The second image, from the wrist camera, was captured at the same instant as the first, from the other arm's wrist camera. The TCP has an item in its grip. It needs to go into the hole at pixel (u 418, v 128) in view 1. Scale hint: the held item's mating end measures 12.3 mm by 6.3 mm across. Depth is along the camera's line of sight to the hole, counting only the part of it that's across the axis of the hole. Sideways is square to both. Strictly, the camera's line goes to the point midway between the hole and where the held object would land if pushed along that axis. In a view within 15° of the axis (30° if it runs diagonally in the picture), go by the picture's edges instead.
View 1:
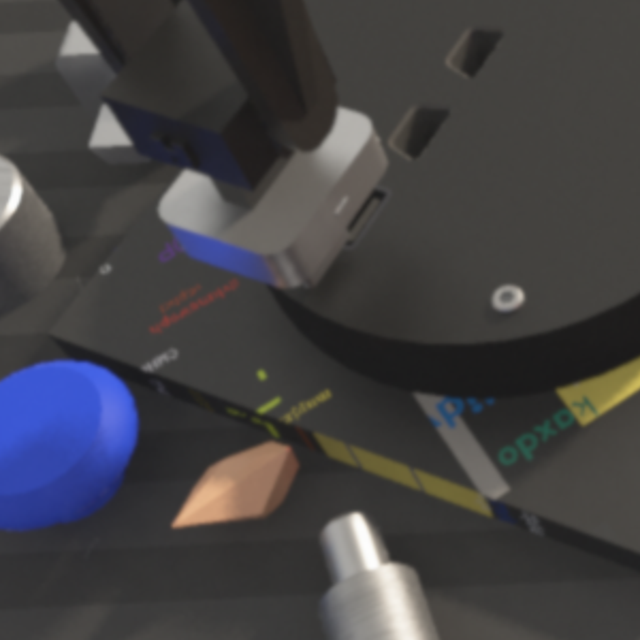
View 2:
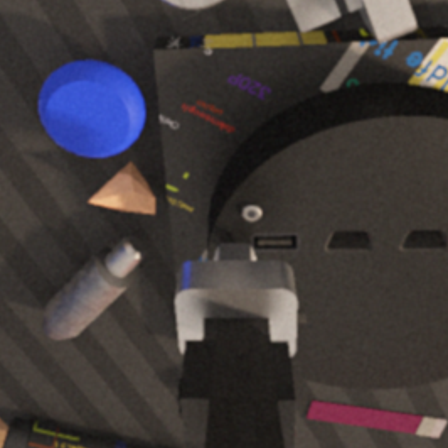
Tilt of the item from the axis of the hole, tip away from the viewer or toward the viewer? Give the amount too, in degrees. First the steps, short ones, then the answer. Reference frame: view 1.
Tip at (317, 257)
50 mm back along its center line: (215, 72)
If it were straight, that would be at (215, 72)
The difference has a component of 0.0 px away from the viewer
At about 4.72 px/mm, that's 0.0 / 4.72 = 0.0 mm
Its back end leans asin(0.0 / 50) = 0° that way
So: 0 deg
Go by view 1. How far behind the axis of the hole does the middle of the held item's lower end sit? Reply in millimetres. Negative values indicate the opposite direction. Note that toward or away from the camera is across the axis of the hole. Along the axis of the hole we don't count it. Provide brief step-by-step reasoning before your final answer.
View 1: tip at (317, 257), hole at (418, 128)
View 2: tip at (234, 251), hole at (349, 241)
Let g be the gap along the axis, d the offset away from view 1's camera, and s the offset to the right in view 1
s ≈ -25.7 mm
In view 1 it looks -15.0 mm out along the axis: 0.67 g + 0.74 d + 0.05 s = -15.0
In view 2 it looks -4.1 mm out along the axis: 0.68 g - 0.43 d + 0.6 s = -4.1
Solving: g = 3.1 mm, d = -21.4 mm
So: -21.4
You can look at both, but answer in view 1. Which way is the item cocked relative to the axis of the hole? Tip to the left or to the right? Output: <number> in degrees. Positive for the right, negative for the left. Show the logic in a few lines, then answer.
Tip at (317, 257)
50 mm back along its center line: (215, 72)
If it were straight, that would be at (215, 72)
The difference has a component of 0.0 px to the right
At about 7.1 px/mm, that's 0.0 / 7.1 = 0.0 mm
Its back end leans asin(0.0 / 50) = 0° that way
So: 0
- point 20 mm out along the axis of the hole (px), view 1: (390, 59)
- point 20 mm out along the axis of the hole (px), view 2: (364, 294)
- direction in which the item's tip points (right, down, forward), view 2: [0.06, -0.45, 0.89]
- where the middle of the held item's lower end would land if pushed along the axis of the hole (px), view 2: (234, 243)
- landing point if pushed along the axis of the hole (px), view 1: (322, 268)
